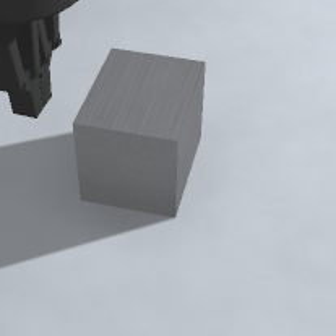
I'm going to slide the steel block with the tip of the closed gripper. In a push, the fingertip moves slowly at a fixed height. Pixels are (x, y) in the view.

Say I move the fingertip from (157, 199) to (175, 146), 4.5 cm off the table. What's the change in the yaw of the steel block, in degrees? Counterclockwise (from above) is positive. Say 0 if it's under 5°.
15
